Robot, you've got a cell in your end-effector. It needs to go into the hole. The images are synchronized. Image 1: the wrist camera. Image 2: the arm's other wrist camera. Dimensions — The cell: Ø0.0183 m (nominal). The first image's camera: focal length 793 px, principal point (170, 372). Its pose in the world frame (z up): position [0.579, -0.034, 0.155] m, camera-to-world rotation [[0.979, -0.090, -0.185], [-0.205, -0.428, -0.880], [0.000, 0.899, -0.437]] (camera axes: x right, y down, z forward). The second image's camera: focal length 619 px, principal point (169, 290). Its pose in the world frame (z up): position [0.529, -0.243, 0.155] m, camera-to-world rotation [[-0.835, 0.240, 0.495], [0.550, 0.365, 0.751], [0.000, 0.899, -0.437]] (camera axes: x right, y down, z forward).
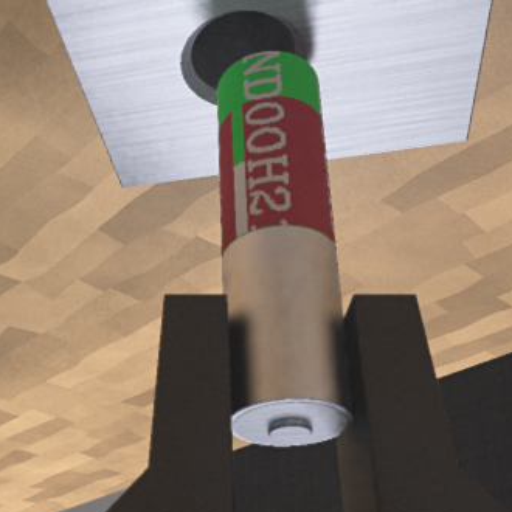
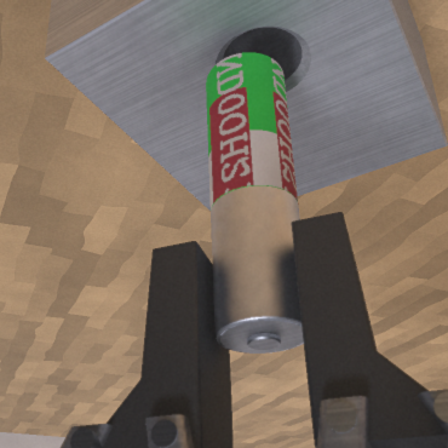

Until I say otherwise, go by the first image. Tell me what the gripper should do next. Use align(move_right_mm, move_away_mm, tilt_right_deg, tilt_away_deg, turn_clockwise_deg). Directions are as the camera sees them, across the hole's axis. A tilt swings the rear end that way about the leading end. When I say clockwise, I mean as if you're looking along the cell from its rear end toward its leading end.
align(-4.0, -2.2, 0, 0, 0)
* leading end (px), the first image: (267, 89)
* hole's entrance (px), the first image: (243, 62)
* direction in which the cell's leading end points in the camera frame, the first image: [0.00, -0.90, 0.43]
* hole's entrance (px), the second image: (262, 65)
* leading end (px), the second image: (244, 81)
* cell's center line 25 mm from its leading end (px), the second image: (250, 167)
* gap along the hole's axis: 0.0051 m
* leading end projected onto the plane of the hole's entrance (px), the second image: (243, 65)
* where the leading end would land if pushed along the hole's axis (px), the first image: (266, 69)
